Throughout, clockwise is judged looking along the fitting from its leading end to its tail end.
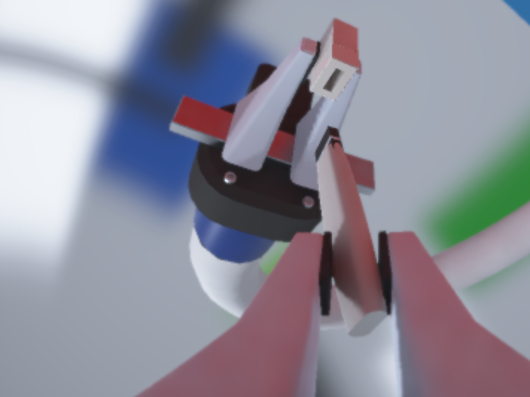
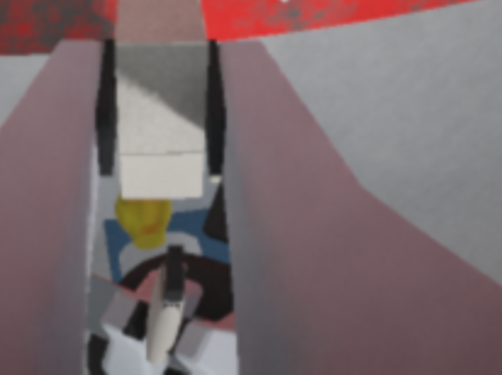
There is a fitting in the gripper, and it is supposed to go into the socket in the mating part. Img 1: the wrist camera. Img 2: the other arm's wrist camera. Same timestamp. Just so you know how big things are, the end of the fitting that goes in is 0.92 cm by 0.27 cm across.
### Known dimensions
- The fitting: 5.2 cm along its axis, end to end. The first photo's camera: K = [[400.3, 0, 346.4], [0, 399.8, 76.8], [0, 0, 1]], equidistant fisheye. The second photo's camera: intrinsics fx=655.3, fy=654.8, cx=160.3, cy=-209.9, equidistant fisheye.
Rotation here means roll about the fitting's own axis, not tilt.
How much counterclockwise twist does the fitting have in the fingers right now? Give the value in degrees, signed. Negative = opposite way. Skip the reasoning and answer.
26
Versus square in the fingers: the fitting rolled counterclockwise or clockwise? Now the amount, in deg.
26° counterclockwise
